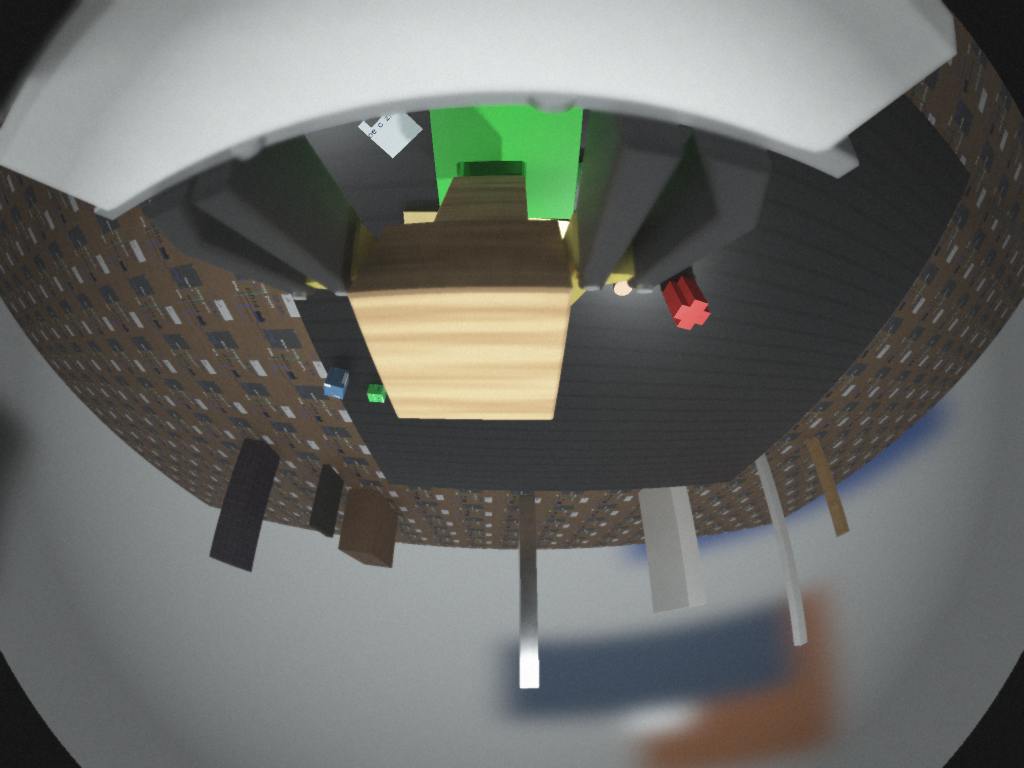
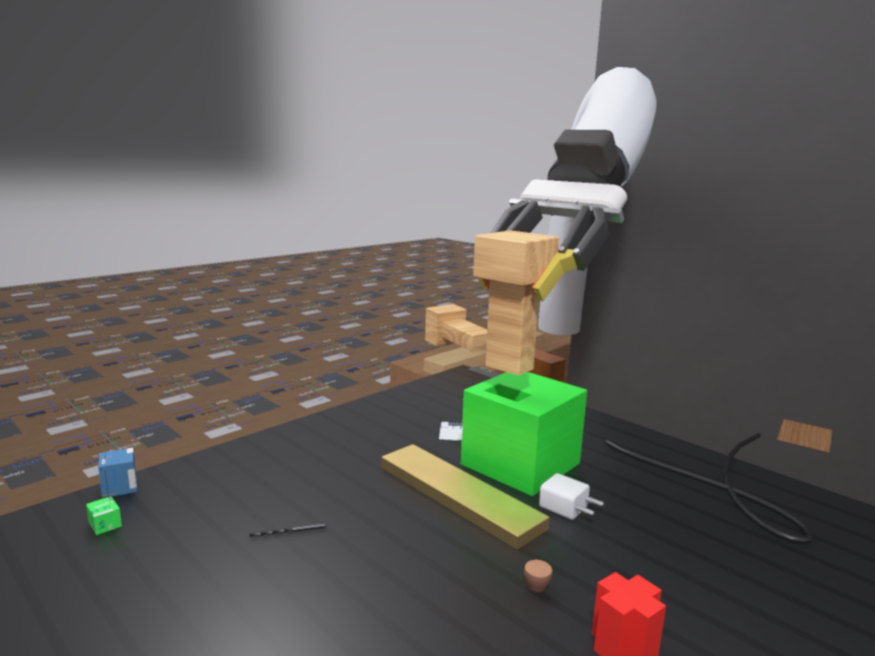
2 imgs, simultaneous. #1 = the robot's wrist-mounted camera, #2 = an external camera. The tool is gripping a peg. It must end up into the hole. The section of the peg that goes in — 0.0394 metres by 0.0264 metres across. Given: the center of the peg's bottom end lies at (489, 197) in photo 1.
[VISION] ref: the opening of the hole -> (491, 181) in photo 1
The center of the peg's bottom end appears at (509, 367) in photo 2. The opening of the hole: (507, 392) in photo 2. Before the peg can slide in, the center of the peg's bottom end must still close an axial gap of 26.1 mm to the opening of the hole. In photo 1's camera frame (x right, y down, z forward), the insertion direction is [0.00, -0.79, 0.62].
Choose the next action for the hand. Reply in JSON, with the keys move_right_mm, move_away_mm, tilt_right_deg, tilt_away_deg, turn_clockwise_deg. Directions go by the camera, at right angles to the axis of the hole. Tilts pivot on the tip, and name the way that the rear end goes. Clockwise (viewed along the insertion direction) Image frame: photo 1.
{"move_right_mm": 0.1, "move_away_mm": -0.2, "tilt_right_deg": 0, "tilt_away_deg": 0, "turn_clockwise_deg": 0}
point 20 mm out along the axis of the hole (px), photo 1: (489, 193)
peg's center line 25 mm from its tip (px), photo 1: (486, 215)
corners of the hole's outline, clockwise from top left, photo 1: (457, 162), (524, 161), (524, 201), (460, 202)
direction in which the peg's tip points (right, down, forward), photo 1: [0.01, -0.78, 0.62]
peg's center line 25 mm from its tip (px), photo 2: (510, 342)
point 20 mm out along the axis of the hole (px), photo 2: (509, 372)
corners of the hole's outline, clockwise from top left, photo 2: (483, 390), (499, 383), (532, 393), (517, 401)
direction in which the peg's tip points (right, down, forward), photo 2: [-0.03, 0.96, 0.27]
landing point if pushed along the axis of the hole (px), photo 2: (507, 392)
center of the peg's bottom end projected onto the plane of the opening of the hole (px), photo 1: (491, 182)
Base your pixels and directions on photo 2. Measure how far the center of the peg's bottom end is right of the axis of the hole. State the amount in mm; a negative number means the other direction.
-0.2
